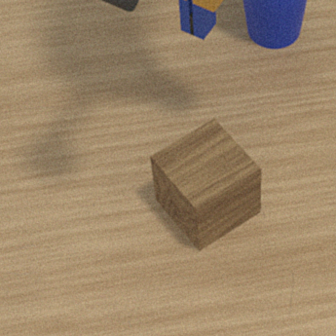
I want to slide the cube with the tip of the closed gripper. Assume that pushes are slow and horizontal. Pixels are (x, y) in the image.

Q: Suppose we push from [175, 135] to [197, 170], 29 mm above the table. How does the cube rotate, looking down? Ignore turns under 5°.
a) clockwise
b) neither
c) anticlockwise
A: b
